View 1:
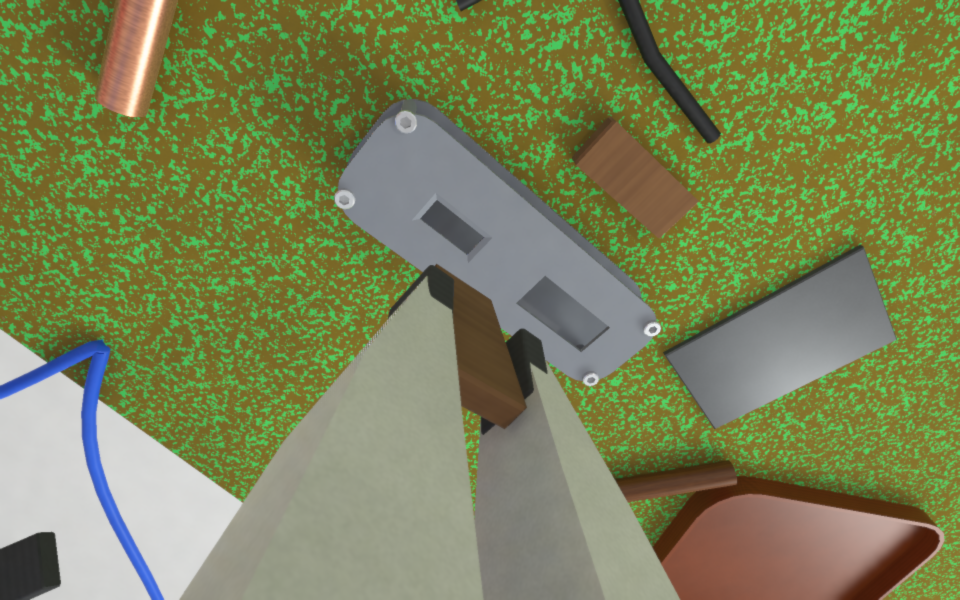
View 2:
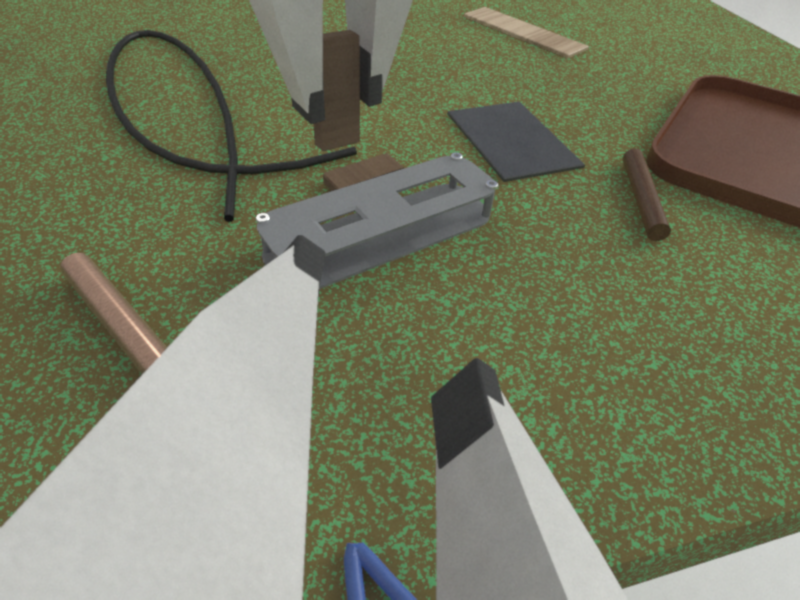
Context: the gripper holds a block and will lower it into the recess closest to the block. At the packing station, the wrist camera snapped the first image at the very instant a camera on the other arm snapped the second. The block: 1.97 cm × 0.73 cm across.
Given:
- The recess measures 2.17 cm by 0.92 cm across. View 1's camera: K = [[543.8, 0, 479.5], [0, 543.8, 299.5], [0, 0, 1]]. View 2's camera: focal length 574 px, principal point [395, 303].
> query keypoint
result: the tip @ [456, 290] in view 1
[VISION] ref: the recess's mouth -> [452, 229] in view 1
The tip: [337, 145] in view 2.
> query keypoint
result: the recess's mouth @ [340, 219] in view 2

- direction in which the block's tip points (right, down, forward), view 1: [-0.15, -0.50, 0.86]
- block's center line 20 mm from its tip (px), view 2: [336, 102]

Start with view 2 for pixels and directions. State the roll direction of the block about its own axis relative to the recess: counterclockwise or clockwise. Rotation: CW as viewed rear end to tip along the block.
counterclockwise

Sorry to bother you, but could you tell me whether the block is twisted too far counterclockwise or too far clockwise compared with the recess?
Counterclockwise
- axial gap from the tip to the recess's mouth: 0.042 m

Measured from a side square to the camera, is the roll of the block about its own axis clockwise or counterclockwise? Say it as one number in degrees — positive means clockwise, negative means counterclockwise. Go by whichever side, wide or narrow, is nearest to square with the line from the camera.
-29
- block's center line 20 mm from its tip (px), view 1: [465, 328]
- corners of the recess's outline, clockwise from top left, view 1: [436, 200], [484, 238], [467, 256], [419, 220]
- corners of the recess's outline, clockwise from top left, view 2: [317, 220], [354, 208], [363, 217], [326, 230]

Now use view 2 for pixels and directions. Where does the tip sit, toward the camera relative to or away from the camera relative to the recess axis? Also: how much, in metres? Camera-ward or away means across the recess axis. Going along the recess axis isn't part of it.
away, 0.001 m

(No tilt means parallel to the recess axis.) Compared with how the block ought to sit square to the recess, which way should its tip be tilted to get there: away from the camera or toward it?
Away from the camera

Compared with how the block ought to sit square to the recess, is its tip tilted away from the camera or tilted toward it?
Toward it
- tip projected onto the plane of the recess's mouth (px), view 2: [340, 218]
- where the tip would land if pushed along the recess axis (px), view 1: [453, 227]
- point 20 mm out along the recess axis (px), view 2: [339, 186]

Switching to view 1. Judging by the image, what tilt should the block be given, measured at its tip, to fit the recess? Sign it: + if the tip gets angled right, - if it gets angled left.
5°

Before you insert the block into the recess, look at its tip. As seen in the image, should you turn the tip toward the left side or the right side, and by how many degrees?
The right side, 5 degrees
